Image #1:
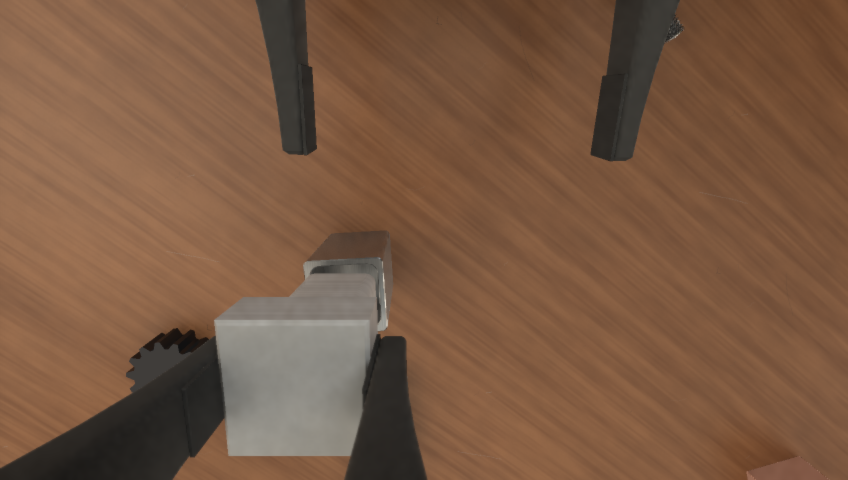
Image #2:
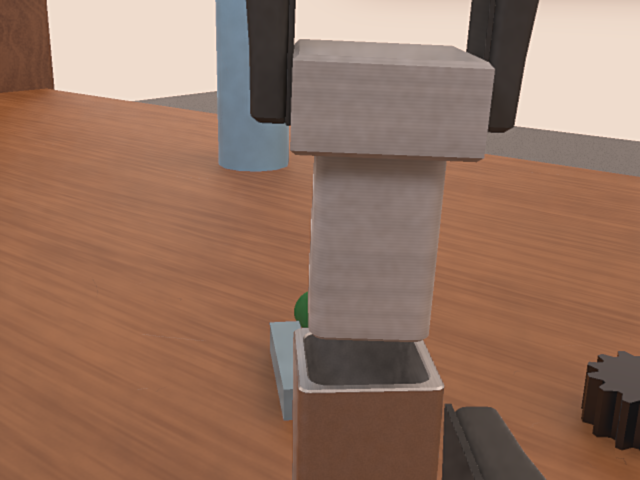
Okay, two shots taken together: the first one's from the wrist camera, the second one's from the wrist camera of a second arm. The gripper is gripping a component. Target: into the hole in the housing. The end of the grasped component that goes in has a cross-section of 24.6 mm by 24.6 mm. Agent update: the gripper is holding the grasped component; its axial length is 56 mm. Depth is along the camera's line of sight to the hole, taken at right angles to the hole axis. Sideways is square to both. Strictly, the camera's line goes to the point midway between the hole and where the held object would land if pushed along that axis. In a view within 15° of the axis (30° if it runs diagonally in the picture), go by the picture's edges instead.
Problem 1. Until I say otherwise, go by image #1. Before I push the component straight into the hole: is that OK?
Not yet. Roll the component 3° counterclockwise, as seen from its rear end. Then slide it straight in.
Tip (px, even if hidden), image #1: (342, 305)
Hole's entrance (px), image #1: (345, 297)
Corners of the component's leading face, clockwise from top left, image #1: (308, 275), (373, 275), (374, 335), (312, 335)
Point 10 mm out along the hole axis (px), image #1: (341, 307)
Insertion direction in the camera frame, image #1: [-0.03, -0.22, 0.97]
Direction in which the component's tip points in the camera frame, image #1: [0.00, -0.20, 0.98]
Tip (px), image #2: (365, 316)
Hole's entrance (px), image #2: (363, 355)
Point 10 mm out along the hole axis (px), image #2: (365, 313)
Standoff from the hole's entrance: 9.4 mm
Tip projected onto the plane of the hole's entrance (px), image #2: (363, 355)
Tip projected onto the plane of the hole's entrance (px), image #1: (346, 296)
